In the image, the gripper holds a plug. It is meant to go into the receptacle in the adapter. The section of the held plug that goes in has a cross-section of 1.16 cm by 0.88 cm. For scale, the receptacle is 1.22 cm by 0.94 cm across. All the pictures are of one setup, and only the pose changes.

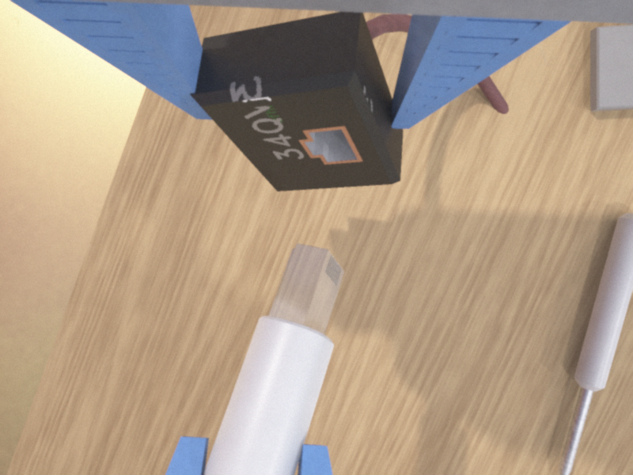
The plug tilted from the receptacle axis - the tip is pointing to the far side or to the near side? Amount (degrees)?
2° to the near side
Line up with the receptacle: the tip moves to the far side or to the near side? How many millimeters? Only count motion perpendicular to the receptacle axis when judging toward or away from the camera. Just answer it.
0.1 mm to the near side
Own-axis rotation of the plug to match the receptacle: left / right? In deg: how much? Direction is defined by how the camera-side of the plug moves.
2° left
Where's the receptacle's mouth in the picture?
(334, 146)
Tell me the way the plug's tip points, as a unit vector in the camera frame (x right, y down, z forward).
[0.31, -0.90, 0.31]

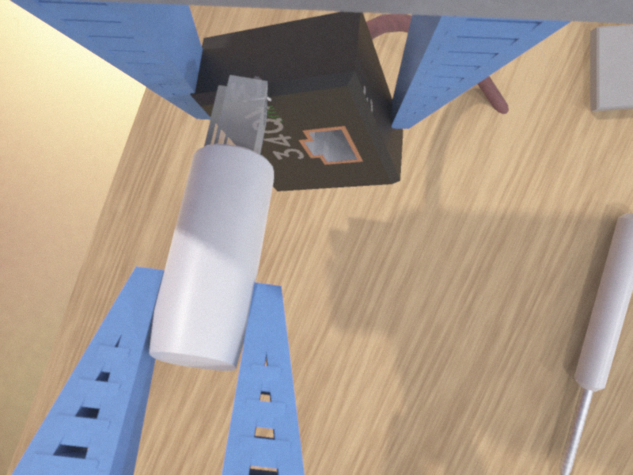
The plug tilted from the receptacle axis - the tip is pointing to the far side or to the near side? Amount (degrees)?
2° to the far side
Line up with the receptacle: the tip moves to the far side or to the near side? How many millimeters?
14.4 mm to the far side
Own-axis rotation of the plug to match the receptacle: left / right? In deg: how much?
26° left
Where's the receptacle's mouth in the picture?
(334, 146)
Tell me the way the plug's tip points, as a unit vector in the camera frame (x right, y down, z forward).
[0.12, -0.92, 0.38]

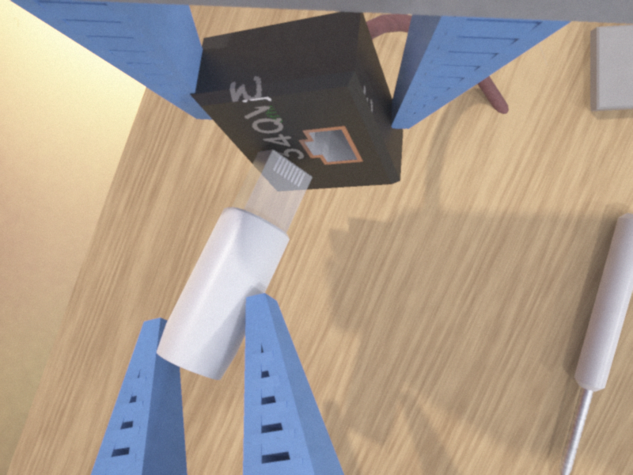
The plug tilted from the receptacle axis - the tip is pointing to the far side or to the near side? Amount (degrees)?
9° to the near side
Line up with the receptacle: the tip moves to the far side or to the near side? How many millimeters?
6.9 mm to the near side
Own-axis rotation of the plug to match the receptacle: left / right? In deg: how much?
31° right
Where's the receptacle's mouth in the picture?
(334, 146)
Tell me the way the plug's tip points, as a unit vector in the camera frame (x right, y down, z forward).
[0.40, -0.89, 0.21]

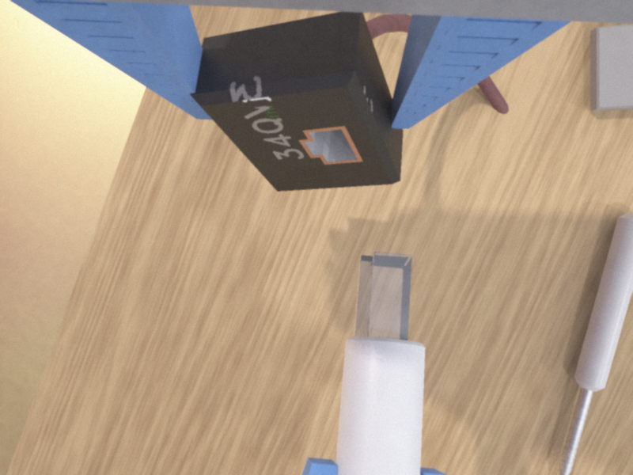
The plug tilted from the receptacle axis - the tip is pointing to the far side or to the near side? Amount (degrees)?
5° to the near side
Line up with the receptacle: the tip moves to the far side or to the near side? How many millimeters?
4.3 mm to the far side
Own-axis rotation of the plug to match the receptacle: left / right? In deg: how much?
19° left
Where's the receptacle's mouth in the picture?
(334, 146)
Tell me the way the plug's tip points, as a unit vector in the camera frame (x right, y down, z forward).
[0.10, -0.96, 0.27]

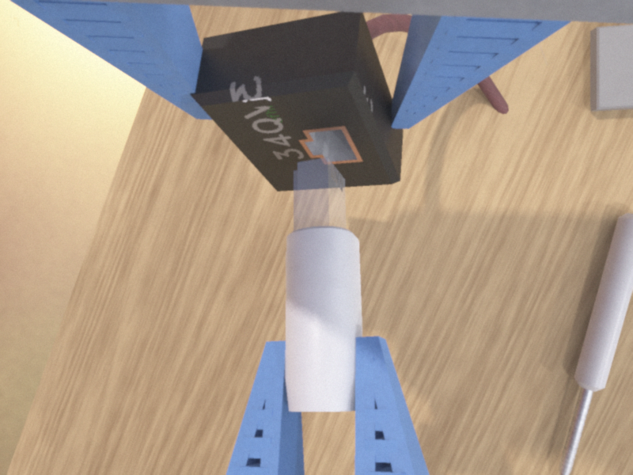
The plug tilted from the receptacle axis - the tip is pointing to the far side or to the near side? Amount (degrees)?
3° to the near side
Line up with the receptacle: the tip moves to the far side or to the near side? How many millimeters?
0.7 mm to the near side
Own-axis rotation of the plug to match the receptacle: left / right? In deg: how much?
0°
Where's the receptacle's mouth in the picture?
(334, 146)
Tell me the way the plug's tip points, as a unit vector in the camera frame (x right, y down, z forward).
[-0.01, -0.95, 0.30]

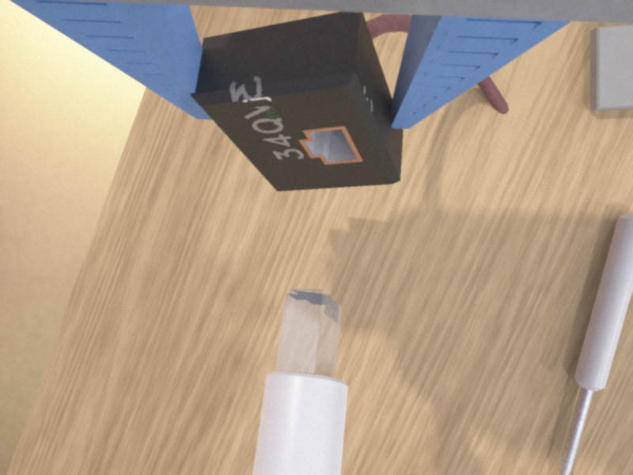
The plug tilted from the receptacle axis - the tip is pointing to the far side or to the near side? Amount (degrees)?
0°
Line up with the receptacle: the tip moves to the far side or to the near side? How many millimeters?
0.0 mm
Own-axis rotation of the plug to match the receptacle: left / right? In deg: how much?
0°
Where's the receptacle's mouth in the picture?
(334, 146)
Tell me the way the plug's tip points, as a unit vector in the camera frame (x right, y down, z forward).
[0.11, -0.93, 0.35]

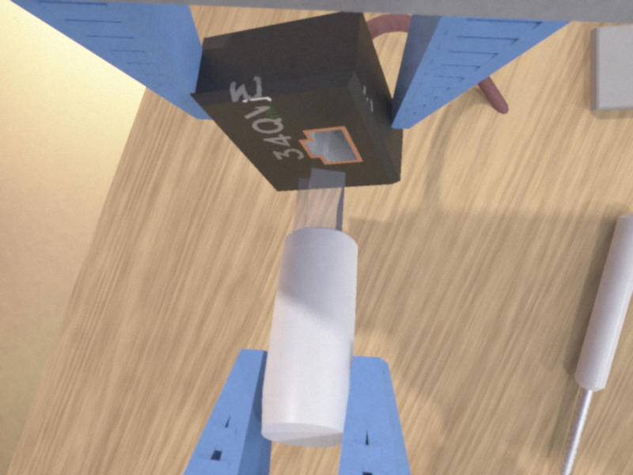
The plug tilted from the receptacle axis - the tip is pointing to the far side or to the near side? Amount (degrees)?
14° to the far side
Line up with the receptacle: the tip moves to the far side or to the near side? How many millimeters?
1.9 mm to the far side
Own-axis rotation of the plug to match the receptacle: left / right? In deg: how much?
25° left
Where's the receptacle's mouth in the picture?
(334, 146)
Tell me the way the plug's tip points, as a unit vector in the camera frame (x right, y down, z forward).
[0.08, -0.82, 0.57]

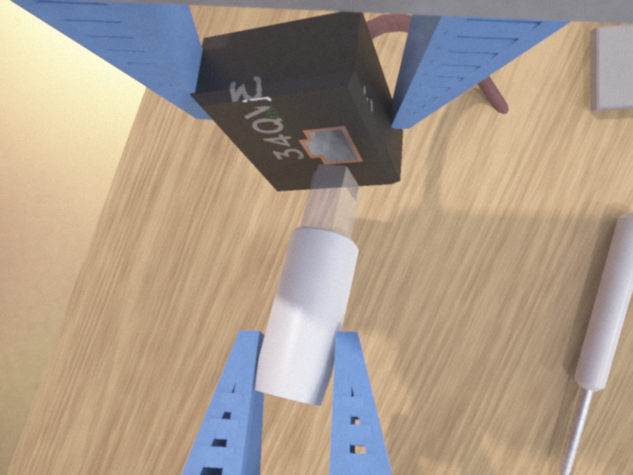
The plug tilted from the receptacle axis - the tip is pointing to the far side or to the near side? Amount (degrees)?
4° to the near side
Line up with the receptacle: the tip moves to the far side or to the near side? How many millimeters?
6.1 mm to the near side
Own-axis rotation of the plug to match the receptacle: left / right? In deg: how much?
0°
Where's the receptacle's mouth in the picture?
(334, 146)
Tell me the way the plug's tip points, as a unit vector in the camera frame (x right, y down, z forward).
[0.23, -0.93, 0.29]
